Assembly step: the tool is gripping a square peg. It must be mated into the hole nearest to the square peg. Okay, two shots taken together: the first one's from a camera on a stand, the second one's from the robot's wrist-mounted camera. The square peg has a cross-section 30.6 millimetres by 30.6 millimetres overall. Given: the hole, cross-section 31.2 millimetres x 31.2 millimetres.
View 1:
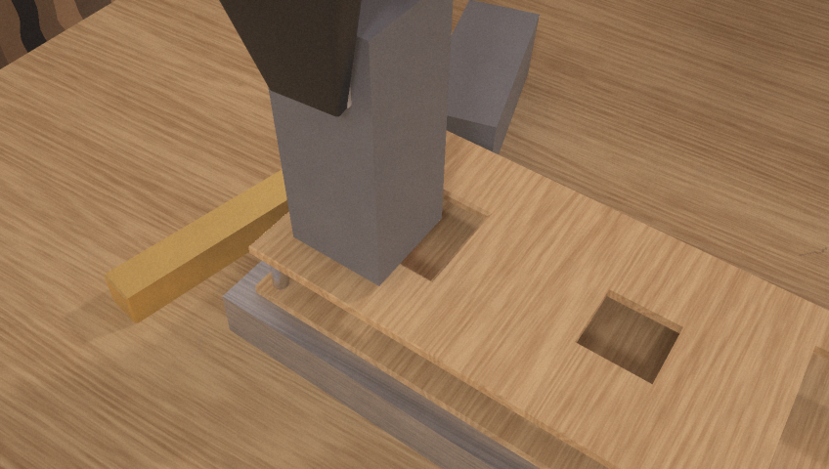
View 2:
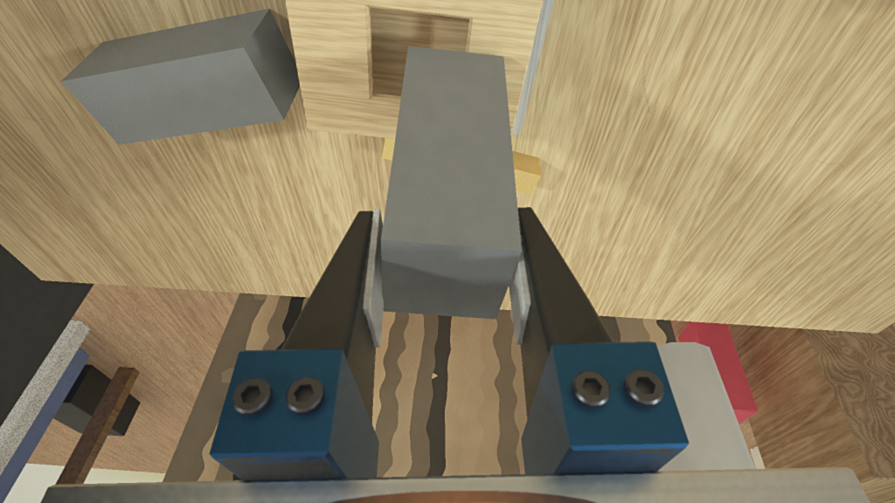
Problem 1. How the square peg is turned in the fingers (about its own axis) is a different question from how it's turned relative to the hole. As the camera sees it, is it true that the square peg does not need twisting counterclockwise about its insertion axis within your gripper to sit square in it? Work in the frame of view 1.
No
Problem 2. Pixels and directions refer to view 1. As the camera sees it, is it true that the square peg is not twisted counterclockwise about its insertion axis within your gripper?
Yes
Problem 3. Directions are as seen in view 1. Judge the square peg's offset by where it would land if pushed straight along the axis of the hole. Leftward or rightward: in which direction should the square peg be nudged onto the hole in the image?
Rightward
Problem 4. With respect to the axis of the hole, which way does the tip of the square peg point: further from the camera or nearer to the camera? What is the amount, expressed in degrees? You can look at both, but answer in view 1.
further, 1°
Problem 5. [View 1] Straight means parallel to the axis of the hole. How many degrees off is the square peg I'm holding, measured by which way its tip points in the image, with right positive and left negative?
2°
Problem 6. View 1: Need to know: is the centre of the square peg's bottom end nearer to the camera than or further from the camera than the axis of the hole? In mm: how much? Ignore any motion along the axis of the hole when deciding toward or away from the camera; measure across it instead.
nearer, 5.7 mm
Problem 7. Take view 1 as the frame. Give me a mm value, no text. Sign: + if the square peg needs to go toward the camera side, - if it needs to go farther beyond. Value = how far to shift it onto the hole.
-5.7
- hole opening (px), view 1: (415,221)
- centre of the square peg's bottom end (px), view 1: (368,227)
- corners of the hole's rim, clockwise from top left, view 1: (342,229), (402,170), (487,213), (431,278)
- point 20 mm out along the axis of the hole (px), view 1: (419,172)
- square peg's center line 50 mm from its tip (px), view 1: (360,89)
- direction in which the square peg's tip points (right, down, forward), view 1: [-0.01, 0.66, 0.75]
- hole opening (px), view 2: (417,62)
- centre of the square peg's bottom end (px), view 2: (451,93)
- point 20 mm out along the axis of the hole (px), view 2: (410,96)
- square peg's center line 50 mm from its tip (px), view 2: (447,198)
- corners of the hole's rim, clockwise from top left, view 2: (368,8), (469,20), (458,107), (372,98)
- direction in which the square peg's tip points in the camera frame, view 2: [0.02, -0.79, 0.61]
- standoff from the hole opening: 2.6 mm
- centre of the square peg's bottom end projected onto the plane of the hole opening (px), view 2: (451,88)
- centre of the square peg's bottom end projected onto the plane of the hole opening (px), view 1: (368,233)
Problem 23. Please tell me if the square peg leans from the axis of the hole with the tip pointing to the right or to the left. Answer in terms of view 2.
left
